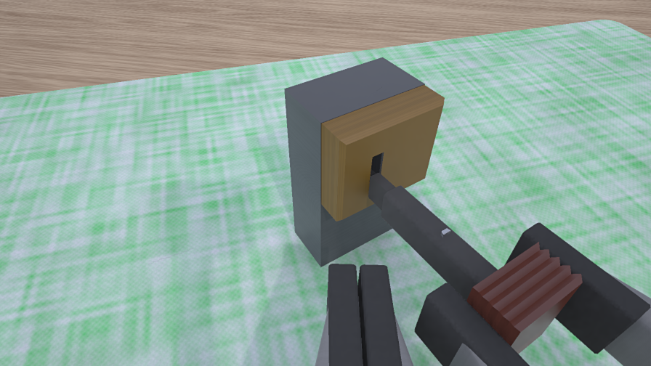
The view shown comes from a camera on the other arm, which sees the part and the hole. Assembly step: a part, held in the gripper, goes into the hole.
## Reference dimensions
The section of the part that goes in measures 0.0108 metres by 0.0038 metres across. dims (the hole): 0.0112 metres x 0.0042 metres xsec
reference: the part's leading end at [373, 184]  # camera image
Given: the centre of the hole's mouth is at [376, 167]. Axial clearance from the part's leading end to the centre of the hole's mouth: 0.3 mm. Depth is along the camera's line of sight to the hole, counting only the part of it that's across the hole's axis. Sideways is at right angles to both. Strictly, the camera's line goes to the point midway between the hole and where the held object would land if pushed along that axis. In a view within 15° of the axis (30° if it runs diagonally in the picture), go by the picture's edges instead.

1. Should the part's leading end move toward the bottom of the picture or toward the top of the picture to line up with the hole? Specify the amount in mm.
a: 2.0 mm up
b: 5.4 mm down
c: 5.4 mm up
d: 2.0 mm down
c
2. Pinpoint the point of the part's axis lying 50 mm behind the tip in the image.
[480, 285]
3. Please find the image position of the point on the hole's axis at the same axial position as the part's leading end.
[377, 167]
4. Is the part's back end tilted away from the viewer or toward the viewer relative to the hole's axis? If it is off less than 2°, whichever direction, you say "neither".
neither
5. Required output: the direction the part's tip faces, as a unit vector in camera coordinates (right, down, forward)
[-0.54, -0.57, 0.63]
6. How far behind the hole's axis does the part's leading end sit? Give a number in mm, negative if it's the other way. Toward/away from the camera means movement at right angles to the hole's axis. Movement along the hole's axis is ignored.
6.0
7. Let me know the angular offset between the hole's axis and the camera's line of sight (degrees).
57°
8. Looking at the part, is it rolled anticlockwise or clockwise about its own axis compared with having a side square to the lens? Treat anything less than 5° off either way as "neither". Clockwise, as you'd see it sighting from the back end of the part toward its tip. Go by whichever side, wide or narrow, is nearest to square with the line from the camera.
clockwise
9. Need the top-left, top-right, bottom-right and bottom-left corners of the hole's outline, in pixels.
[373, 157], [382, 153], [379, 176], [370, 181]
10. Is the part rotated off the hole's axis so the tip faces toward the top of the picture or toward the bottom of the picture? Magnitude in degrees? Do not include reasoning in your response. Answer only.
down, 1°
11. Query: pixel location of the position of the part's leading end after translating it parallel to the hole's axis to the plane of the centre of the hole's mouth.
[372, 184]
